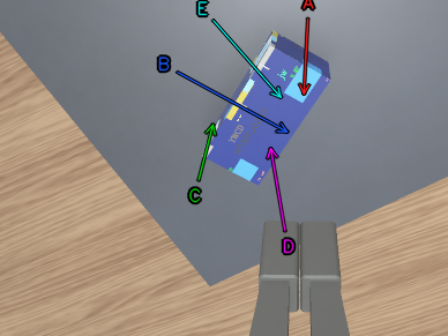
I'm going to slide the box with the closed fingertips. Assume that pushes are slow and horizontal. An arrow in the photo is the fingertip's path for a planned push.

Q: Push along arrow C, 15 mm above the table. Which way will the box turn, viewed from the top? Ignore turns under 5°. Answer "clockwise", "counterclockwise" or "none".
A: clockwise
